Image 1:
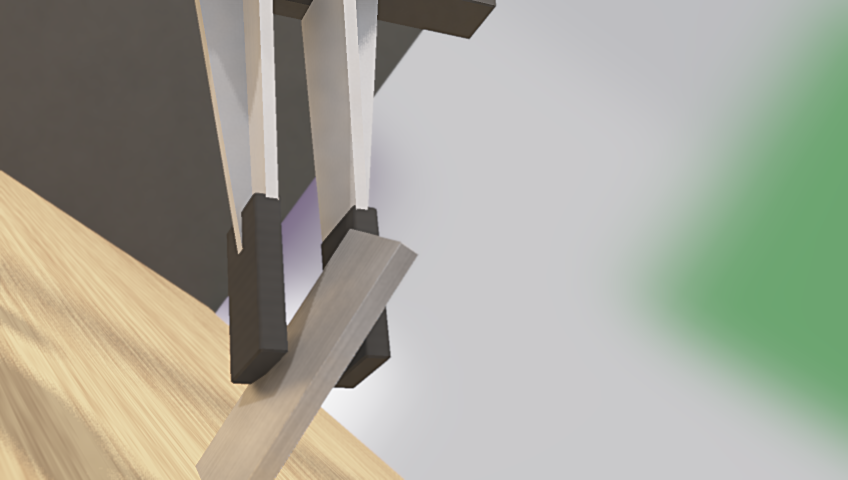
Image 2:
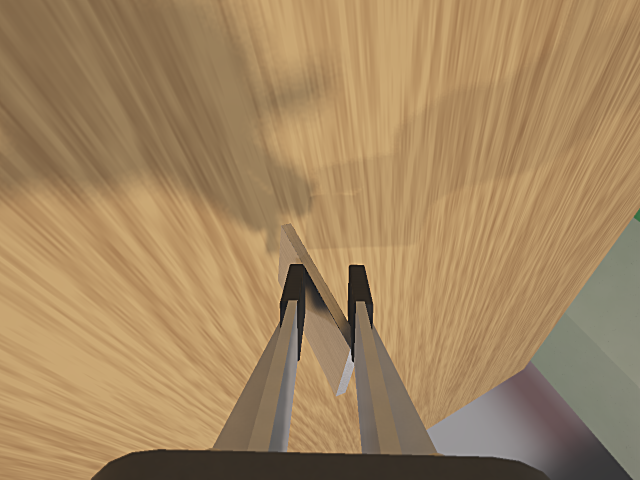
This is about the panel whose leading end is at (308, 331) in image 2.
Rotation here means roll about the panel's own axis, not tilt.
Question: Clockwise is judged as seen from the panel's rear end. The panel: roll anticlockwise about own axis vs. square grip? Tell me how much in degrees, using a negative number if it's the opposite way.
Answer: 27

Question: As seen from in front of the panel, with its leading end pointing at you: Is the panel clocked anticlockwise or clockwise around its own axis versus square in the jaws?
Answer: clockwise
